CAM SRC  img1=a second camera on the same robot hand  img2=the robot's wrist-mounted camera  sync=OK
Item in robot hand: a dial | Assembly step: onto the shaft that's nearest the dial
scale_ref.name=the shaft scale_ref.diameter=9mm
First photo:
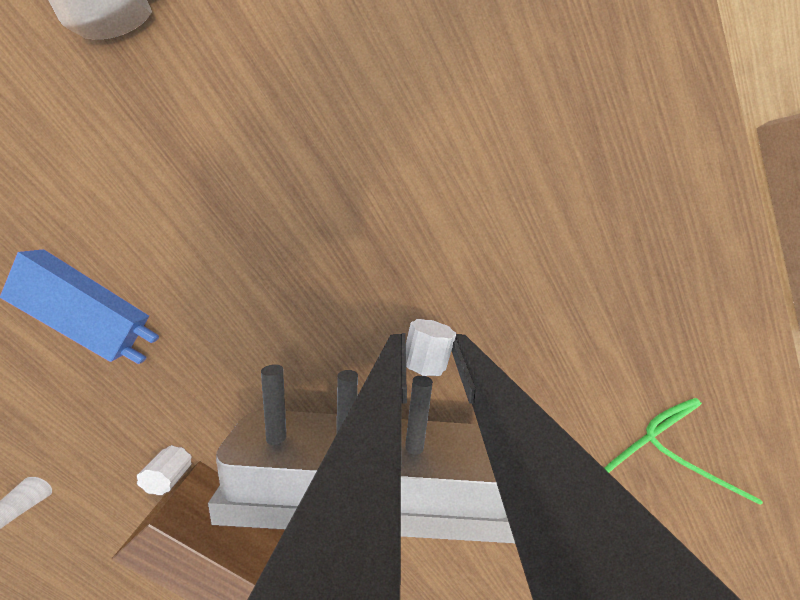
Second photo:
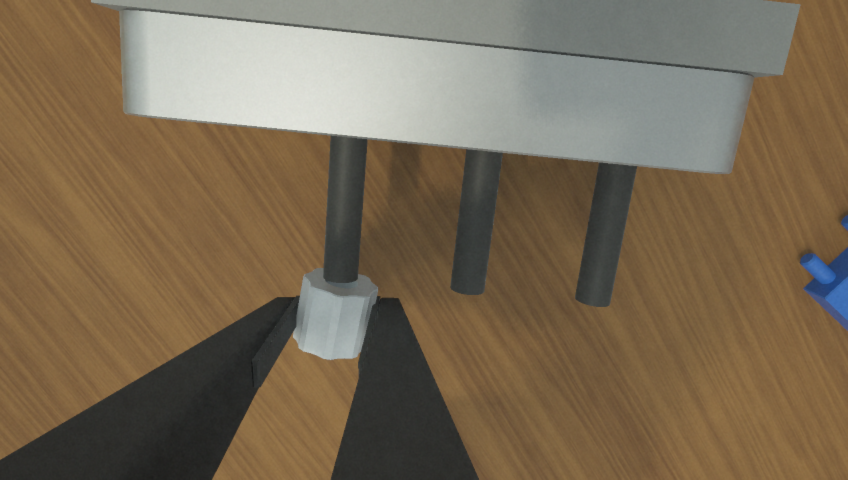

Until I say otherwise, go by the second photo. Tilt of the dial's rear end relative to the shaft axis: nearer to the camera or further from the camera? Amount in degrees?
further, 2°

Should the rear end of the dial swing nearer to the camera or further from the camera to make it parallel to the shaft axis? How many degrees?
nearer, 2°

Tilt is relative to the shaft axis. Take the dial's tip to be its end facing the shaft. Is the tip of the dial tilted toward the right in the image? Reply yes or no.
yes

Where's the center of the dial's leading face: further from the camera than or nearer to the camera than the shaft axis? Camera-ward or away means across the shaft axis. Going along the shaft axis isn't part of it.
further

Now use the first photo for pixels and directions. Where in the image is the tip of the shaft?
[422, 380]

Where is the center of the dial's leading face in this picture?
[423, 364]

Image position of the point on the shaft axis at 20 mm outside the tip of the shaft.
[427, 340]

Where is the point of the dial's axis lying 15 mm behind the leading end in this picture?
[431, 335]

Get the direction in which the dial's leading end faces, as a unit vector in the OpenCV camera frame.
[-0.21, 0.94, 0.27]

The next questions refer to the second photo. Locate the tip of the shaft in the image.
[340, 277]

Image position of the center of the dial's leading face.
[341, 281]

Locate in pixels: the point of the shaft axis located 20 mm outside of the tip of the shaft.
[336, 347]

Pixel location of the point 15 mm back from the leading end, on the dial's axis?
[332, 329]

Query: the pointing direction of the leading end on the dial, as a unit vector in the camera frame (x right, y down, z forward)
[0.22, -0.94, -0.26]

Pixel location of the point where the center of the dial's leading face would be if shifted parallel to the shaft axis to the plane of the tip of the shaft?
[342, 268]

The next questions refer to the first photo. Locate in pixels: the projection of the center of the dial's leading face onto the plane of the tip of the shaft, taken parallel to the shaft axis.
[422, 371]
